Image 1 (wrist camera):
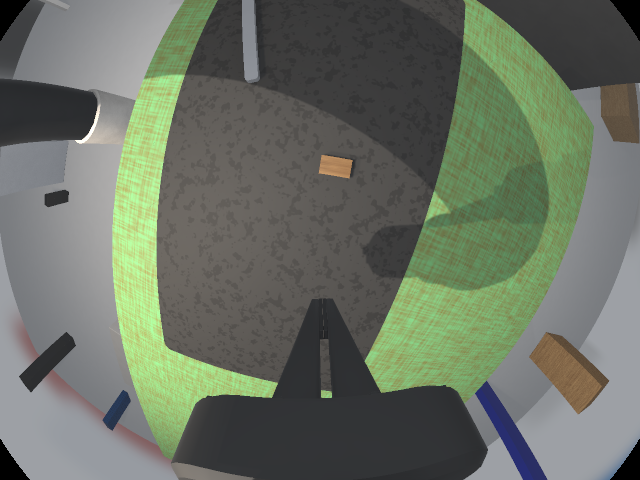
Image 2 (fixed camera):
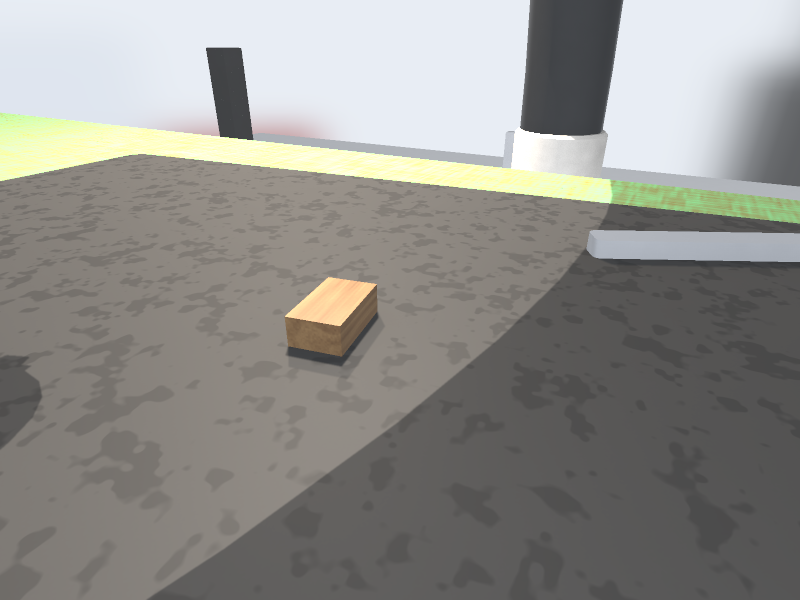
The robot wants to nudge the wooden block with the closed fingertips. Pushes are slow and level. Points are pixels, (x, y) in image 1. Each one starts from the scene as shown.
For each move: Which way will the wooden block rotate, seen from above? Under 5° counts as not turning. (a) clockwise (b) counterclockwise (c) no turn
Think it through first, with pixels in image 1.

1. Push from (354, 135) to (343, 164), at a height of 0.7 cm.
Center of mass: (335, 166)
Looking along the push, its line passes 0.7 cm left of the center of mass.
Pushing on the left turns it clockwise.
Answer: a

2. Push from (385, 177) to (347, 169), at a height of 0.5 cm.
Center of mass: (335, 166)
The line of the push goes through the center of mass.
That leaves almost no lever to turn it.
Answer: c
